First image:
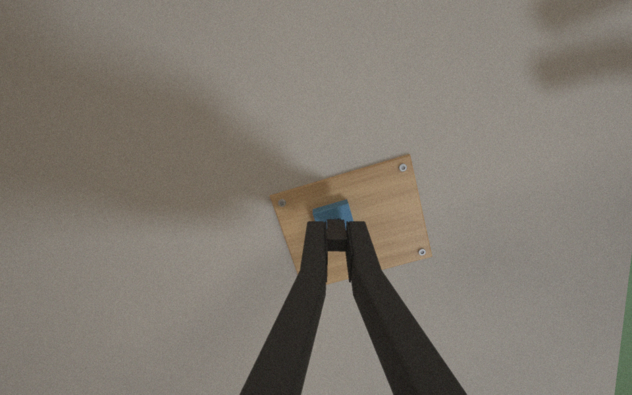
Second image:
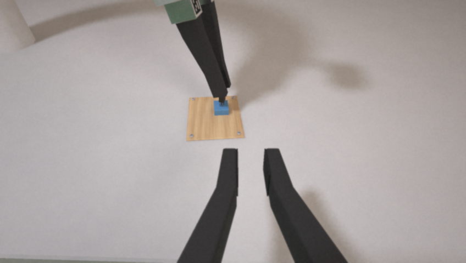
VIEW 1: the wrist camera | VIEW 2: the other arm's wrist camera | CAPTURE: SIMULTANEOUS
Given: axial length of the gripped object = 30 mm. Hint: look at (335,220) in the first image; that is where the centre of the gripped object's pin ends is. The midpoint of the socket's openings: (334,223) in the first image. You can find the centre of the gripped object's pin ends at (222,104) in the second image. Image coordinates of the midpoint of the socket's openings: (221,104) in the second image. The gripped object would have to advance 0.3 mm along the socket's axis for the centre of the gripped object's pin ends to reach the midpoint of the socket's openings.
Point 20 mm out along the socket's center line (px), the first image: (337,238)
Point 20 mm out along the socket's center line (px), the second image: (220,90)
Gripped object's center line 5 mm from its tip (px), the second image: (222,101)
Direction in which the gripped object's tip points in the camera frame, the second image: [-0.02, 0.76, 0.65]
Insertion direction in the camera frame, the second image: [-0.02, 0.73, 0.68]
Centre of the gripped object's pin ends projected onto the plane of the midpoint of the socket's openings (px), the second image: (222,105)
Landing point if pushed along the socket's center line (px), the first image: (335,220)
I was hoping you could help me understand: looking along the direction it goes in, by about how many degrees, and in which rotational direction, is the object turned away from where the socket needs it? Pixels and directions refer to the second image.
16.9° clockwise
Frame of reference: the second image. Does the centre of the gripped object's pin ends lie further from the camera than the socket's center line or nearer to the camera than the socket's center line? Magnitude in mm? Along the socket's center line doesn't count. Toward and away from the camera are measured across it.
Nearer, 1 mm
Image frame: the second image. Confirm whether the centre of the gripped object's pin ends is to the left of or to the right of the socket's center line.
Right
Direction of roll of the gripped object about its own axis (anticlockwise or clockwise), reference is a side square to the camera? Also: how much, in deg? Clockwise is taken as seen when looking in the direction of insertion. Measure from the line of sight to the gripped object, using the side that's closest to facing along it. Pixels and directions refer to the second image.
Unclear from this view: probably between 59.0 degrees clockwise and 19.0 degrees anticlockwise. I'd look again from closer, or from another side.
